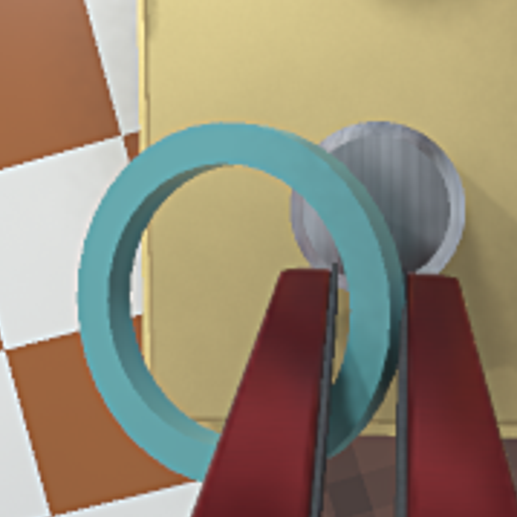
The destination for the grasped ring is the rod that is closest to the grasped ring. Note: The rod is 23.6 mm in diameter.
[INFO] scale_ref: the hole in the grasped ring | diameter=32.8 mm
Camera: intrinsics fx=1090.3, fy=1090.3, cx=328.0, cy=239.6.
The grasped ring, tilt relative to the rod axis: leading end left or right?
Right
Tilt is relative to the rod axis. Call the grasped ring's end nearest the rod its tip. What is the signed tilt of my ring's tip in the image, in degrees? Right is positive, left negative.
20.7°
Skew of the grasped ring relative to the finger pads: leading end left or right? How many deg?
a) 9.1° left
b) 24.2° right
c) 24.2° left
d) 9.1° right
b
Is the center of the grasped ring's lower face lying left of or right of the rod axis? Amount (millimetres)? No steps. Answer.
Left, 14.9 mm
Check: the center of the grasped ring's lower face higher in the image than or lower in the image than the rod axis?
Lower
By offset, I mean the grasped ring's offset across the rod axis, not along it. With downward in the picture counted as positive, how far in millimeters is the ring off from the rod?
+10.7 mm
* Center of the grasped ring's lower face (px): (242, 302)
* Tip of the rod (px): (376, 209)
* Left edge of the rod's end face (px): (302, 209)
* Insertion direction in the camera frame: [0.10, -0.05, 0.99]
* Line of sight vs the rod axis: 3.6°
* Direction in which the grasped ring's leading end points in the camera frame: [0.45, -0.03, 0.89]
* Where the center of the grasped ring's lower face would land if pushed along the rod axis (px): (264, 289)
